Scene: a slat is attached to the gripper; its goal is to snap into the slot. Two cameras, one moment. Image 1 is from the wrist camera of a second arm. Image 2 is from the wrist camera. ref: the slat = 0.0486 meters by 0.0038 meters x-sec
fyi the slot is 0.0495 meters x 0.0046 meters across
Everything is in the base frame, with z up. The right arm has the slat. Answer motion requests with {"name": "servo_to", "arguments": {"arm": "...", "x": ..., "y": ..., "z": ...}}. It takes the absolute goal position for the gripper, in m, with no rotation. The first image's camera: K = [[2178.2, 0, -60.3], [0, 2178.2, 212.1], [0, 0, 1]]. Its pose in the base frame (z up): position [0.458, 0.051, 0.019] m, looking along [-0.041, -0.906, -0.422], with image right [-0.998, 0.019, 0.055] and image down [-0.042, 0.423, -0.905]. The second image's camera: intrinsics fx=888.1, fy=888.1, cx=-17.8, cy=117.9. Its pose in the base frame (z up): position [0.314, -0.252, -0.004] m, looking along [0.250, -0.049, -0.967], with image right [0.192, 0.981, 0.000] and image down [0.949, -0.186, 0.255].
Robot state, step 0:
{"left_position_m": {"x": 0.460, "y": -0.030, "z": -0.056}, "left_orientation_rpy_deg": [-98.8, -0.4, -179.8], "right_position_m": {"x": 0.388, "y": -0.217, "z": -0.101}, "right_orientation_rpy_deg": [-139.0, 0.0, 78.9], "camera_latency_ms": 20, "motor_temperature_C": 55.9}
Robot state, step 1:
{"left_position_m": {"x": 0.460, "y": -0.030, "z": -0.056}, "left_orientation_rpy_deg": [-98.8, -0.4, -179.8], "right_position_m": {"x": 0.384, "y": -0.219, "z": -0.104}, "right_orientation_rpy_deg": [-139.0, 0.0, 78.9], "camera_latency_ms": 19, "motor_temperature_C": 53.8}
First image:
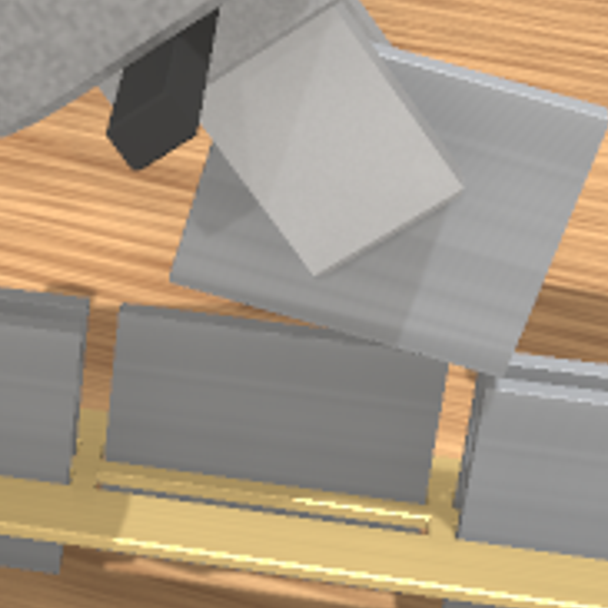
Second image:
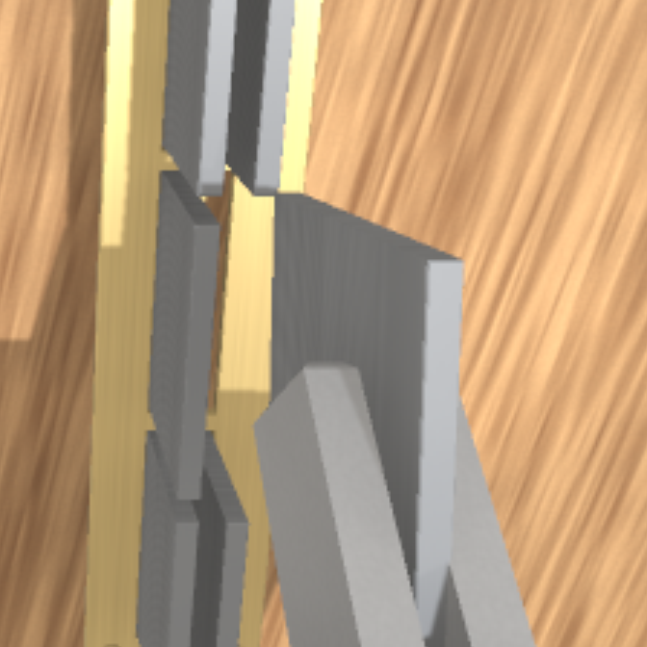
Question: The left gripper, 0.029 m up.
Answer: {"name": "servo_to", "arguments": {"arm": "left", "x": 0.460, "y": -0.030, "z": -0.027}}
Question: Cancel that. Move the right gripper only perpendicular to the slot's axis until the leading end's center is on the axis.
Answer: {"name": "servo_to", "arguments": {"arm": "right", "x": 0.390, "y": -0.222, "z": -0.104}}
